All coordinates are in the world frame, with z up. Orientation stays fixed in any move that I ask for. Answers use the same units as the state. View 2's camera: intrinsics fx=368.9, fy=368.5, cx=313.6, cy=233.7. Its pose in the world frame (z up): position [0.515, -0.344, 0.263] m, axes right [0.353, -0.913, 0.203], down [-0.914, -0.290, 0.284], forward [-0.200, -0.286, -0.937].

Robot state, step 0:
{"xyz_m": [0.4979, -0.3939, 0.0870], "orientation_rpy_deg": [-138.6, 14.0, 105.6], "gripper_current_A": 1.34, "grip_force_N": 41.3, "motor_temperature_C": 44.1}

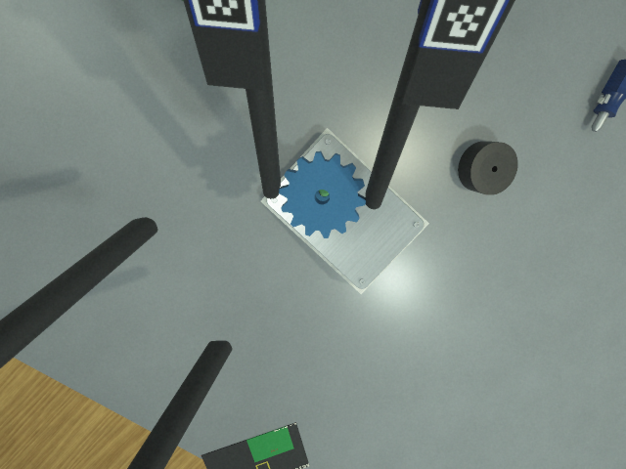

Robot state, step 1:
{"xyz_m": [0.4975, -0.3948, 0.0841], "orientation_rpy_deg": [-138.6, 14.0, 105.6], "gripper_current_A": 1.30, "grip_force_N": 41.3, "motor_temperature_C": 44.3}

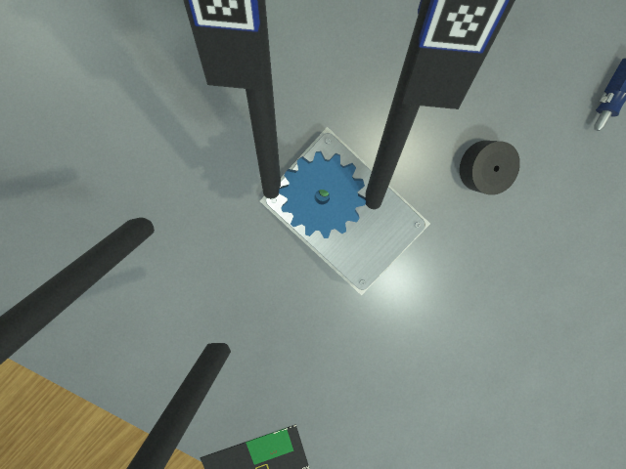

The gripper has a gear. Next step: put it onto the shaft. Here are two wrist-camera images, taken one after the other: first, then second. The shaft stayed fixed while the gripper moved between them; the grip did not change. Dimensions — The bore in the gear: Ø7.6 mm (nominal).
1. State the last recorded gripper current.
1.30 A
